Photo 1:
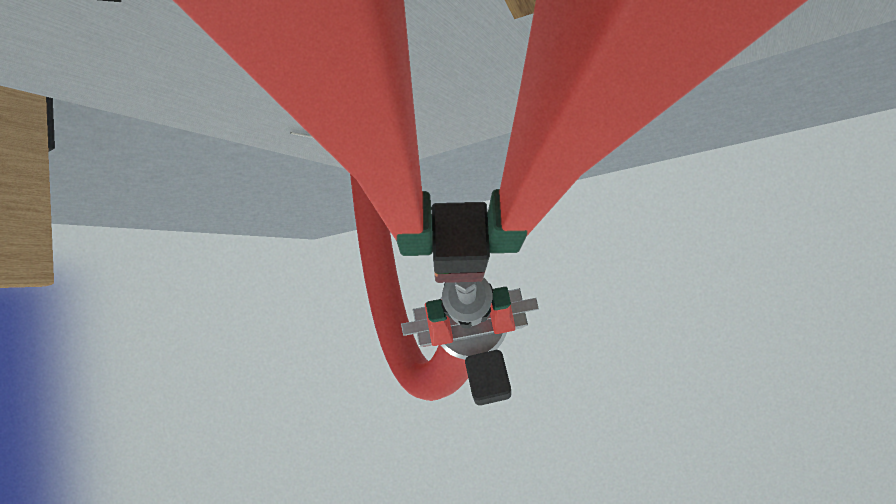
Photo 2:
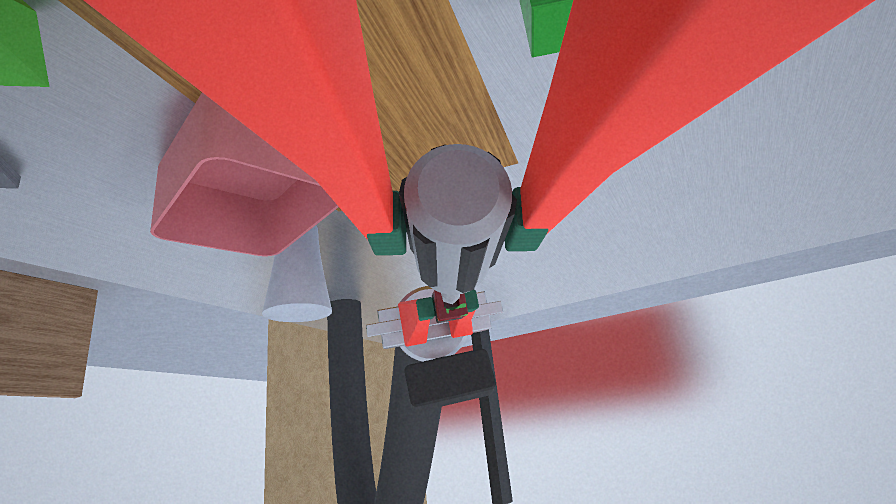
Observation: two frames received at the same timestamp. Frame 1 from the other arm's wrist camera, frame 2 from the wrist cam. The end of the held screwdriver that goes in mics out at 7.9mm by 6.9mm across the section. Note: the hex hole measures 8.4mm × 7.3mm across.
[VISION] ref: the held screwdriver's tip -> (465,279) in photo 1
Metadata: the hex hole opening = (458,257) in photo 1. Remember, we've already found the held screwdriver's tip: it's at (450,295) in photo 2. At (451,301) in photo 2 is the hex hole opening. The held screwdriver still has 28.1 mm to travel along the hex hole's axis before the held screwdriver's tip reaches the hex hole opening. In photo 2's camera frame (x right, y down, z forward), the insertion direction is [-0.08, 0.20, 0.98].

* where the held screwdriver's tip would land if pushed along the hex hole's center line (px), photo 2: (444,302)
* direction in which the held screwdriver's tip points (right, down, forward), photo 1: [-0.05, -0.19, -0.98]
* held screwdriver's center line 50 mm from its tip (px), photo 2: (452,263)
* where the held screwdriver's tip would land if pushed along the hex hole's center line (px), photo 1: (468,256)
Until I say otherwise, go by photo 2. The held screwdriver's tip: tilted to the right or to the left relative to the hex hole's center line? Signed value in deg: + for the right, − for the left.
4.2
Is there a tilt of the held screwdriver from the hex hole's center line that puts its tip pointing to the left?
no
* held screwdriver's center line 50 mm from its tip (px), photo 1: (466,294)
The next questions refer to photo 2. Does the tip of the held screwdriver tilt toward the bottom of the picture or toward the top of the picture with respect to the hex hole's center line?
down
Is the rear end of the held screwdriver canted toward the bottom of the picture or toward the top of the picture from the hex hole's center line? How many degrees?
up, 4.9°
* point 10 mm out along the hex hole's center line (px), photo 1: (457,266)
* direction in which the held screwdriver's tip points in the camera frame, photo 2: [-0.01, 0.28, 0.96]
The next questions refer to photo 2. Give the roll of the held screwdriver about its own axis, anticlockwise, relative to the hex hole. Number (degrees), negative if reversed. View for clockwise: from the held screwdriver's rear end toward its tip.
1.5
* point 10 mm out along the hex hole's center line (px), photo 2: (453,299)
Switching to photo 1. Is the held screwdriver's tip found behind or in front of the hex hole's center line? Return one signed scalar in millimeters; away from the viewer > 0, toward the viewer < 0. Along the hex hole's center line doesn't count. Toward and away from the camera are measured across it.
0.7
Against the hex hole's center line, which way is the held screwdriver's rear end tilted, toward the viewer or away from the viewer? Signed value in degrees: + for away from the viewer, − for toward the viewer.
6.0
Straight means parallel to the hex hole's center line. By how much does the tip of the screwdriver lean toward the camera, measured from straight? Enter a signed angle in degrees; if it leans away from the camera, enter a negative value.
6.0°
